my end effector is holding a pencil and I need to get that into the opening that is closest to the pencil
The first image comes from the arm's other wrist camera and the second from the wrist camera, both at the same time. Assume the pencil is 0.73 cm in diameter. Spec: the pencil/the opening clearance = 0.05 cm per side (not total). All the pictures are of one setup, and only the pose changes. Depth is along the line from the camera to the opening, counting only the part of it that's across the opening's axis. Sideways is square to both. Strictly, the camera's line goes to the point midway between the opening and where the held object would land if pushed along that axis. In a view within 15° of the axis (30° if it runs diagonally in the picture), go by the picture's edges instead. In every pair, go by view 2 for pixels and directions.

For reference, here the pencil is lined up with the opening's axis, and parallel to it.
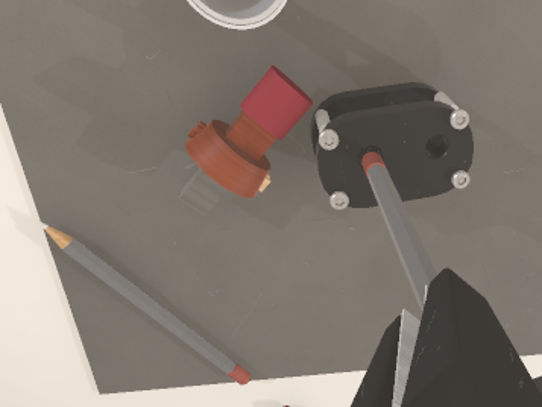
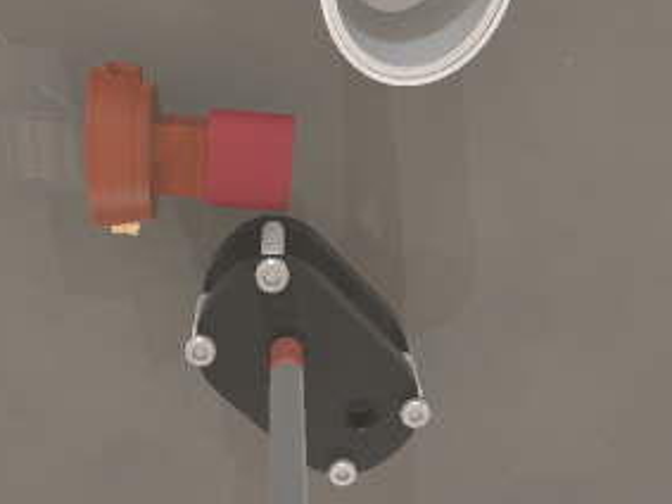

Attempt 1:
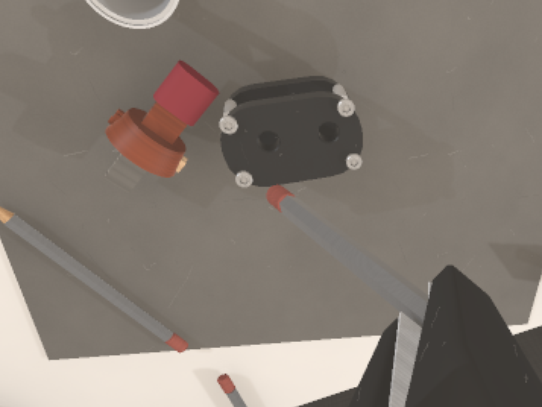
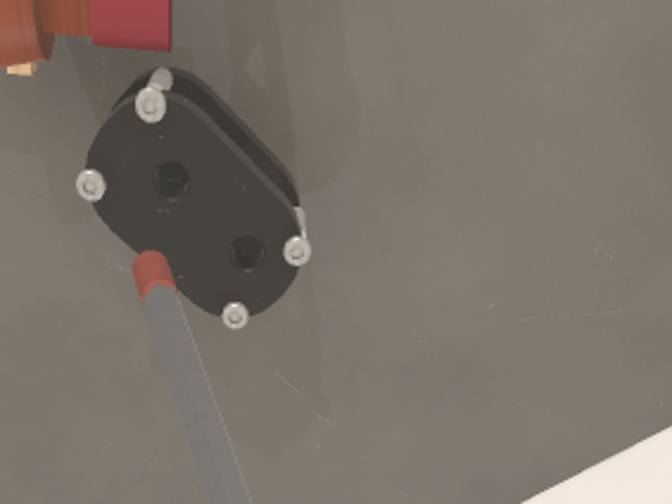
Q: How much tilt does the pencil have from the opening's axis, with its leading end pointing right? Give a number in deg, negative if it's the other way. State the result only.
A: -21
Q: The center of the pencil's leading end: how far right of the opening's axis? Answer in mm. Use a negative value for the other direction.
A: 1
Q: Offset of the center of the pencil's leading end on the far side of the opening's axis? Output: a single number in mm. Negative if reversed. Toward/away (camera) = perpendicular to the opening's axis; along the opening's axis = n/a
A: 2
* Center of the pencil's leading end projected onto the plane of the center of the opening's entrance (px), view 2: (171,187)
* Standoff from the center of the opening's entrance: 48 mm

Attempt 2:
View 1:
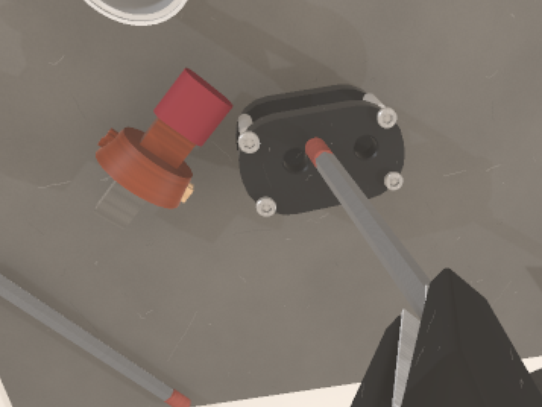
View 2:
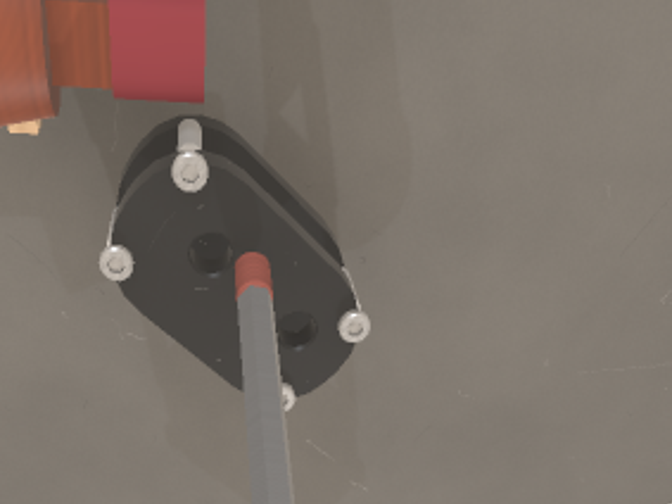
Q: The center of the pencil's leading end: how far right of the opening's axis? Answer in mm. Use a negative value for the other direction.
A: 8
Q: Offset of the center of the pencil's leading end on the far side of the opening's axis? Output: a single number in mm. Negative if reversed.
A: 2
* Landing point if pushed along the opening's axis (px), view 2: (251,260)
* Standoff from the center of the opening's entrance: 2 mm
